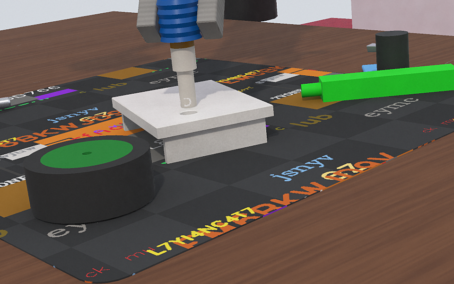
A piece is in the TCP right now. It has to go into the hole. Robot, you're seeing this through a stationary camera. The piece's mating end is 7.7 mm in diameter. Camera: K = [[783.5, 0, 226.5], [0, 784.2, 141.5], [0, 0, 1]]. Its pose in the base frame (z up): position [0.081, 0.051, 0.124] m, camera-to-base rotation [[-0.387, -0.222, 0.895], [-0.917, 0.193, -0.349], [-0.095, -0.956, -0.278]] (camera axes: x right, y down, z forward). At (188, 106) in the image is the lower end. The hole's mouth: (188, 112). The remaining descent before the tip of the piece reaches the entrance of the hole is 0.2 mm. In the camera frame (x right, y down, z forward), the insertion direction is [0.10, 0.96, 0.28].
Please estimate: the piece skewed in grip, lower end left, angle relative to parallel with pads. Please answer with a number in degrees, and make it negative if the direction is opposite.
0
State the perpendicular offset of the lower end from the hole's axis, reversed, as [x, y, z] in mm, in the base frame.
[-10.8, 4.1, 0.0]
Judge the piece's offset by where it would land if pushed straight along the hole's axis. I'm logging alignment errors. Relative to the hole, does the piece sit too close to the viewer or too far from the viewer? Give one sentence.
It sits too far from the viewer.
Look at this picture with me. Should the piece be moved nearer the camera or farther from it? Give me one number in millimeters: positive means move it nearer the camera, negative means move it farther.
+12 mm
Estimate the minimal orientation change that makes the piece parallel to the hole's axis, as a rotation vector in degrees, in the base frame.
[0, 1, 0]
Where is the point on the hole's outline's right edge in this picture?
(197, 111)
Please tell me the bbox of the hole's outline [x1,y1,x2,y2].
[179, 110, 197, 114]
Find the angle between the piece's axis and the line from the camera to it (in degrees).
76
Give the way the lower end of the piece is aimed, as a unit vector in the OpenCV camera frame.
[0.09, 0.95, 0.29]
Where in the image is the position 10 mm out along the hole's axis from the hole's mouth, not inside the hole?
(186, 90)
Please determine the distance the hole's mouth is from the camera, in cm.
35.5 cm
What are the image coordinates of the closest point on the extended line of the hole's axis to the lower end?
(188, 111)
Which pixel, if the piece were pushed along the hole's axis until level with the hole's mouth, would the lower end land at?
(188, 106)
